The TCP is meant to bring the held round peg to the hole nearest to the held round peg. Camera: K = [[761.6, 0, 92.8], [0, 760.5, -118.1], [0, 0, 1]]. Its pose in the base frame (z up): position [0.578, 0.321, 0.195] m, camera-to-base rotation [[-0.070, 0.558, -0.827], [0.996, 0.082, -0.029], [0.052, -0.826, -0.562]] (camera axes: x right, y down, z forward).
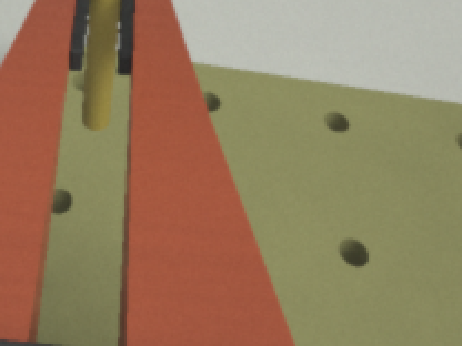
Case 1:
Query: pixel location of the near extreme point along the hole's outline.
(57, 213)
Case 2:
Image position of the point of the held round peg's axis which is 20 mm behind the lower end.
(101, 52)
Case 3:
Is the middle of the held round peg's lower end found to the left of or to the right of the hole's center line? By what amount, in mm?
Right, 7.1 mm
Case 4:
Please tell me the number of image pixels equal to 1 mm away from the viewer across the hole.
3.9
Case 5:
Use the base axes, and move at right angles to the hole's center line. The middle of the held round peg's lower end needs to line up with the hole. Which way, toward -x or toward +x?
-x
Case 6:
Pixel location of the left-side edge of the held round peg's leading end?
(81, 118)
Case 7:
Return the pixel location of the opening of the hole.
(58, 200)
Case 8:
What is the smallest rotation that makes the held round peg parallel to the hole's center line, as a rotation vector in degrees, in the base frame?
[0, 0, 0]
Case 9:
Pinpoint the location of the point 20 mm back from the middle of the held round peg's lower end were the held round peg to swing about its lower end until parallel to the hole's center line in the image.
(101, 52)
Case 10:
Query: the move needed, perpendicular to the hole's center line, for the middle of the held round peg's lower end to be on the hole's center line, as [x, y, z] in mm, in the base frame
[-1.4, -7.2, 0.0]
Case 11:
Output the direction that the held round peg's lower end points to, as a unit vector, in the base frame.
[0.00, 0.00, -1.00]
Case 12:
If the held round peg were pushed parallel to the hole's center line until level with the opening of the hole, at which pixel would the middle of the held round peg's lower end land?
(88, 209)
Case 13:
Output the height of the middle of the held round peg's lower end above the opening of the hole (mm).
32.3 mm
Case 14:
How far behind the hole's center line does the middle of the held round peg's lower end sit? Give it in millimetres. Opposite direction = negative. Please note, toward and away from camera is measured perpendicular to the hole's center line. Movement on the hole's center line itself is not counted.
-1.7
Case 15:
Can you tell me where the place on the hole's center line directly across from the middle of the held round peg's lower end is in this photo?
(62, 110)
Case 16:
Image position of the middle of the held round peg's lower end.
(95, 119)
